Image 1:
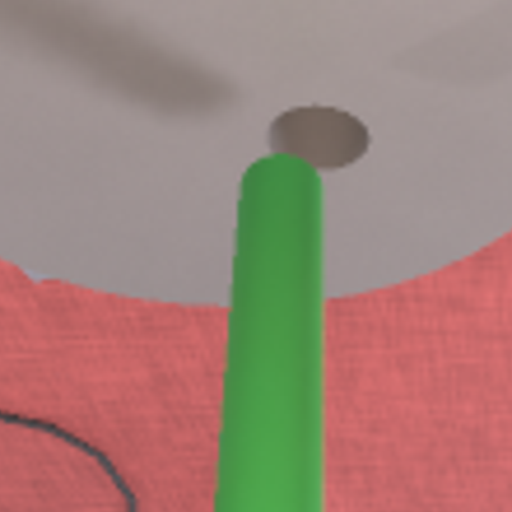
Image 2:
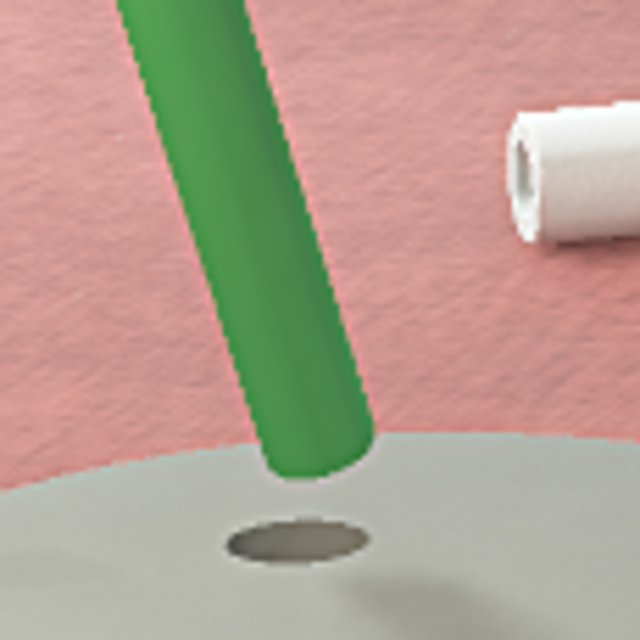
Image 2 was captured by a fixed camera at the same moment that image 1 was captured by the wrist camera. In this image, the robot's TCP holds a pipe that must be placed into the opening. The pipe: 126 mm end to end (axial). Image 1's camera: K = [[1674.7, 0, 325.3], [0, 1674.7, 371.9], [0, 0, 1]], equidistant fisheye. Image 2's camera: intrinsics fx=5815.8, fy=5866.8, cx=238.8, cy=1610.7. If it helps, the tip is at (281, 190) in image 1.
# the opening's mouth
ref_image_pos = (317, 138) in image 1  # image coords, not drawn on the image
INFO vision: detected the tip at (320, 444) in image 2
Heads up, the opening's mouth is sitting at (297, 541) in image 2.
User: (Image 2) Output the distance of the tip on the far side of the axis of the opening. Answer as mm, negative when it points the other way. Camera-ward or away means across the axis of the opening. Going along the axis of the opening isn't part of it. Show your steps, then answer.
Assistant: Image 2: tip at (320, 444), opening at (297, 541)
Image 1: tip at (281, 190), opening at (317, 138)
Let g be the gap along the axis, d the offset away from image 2's camera, and s the offset to the right in image 2
s ≈ 2.3 mm
In image 2 it looks 7.7 mm out along the axis: 0.96 g + 0.29 d = 7.7
In image 1 it looks -3.9 mm across the axis (right is positive): 0.57 d - 0.82 s = -3.9
Solving: g = 9.1 mm, d = -3.5 mm
Answer: -3.5
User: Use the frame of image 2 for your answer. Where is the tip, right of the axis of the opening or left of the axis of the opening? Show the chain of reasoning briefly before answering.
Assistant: Tip at (320, 444), opening at (297, 541)
Gap along the axis ≈ 9.2 mm
Pushed straight in, it lands at (325, 553)
Its miss has a component of 27.2 px right
Scale that way ≈ 11.99 px/mm
Offset = 27.2 / 11.99 = 2.3 mm
Answer: Right
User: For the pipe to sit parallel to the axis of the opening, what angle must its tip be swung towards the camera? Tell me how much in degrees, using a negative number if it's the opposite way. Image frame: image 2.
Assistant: 17
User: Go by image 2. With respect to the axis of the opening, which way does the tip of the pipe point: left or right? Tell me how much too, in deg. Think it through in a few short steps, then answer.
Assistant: Tip at (320, 444)
30 mm back along its center line: (221, 131)
If it were straight, that would be at (305, 74)
The difference has a component of 85.6 px left
At about 12.58 px/mm, that's 85.6 / 12.58 = 6.8 mm
Its rear end leans asin(6.8 / 30) = 13° that way, so its tip points right
Answer: 13 degrees right
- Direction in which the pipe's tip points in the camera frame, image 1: [0.00, -0.61, 0.79]
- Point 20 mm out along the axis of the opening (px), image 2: (286, 303)
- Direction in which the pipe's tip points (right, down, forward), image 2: [0.27, 0.68, 0.68]
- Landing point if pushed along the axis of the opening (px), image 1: (285, 128)
